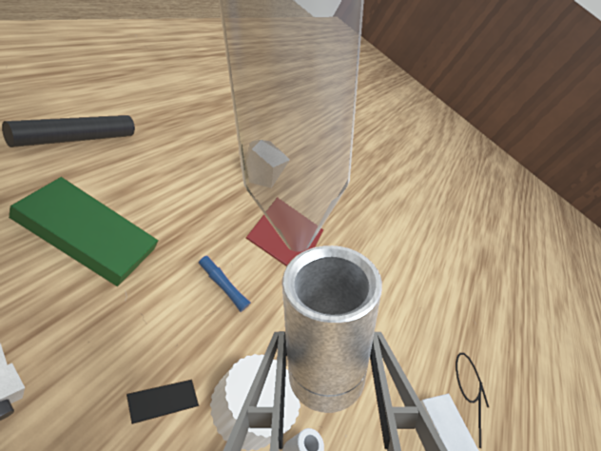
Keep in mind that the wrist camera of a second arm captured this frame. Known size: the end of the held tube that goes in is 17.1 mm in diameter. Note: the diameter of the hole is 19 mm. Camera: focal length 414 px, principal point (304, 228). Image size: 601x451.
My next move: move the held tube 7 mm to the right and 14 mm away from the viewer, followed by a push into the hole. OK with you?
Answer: Yes. It's already straight, so go ahead.
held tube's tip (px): (298, 243)
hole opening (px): (331, 279)
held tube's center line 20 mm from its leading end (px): (295, 149)
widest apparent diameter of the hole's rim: 76 px
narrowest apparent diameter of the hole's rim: 58 px
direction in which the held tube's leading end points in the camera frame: [0.01, 0.74, 0.67]
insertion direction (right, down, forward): [0.01, 0.74, 0.67]
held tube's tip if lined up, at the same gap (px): (336, 198)
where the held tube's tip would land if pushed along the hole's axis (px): (300, 325)
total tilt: 0 deg
